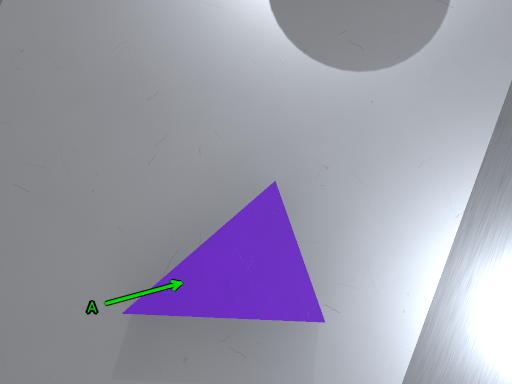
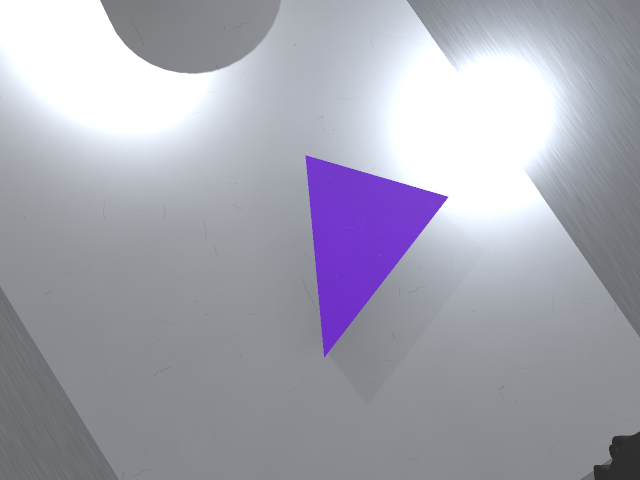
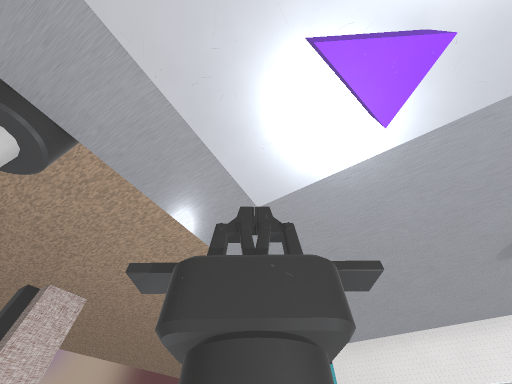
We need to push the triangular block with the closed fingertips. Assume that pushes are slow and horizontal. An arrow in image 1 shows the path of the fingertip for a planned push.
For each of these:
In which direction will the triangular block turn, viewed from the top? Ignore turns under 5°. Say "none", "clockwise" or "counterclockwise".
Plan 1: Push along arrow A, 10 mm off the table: counterclockwise
